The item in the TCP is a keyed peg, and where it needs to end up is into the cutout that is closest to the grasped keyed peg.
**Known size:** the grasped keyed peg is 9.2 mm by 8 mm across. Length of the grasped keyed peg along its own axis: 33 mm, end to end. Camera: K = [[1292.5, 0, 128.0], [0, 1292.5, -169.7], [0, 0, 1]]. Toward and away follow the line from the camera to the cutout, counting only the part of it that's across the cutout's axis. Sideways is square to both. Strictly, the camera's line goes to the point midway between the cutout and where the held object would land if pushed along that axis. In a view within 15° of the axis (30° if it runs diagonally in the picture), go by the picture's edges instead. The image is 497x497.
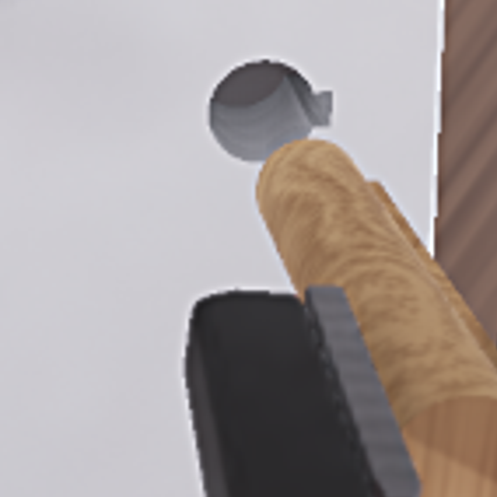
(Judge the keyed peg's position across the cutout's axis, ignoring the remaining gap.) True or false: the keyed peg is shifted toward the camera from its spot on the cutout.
False
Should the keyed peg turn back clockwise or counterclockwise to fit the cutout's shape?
counterclockwise
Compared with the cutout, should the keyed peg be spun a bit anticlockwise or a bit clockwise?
anticlockwise
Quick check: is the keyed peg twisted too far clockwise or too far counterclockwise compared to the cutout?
clockwise
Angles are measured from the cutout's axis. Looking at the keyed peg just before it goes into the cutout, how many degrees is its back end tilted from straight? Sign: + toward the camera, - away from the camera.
+3°
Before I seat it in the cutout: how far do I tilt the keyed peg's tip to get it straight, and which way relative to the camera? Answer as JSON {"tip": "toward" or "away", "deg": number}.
{"tip": "toward", "deg": 3}
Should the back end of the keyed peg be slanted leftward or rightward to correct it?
It should be slanted leftward.
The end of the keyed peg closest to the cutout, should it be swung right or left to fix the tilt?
It should be swung right.
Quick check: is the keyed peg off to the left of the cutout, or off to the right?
It's off to the right.
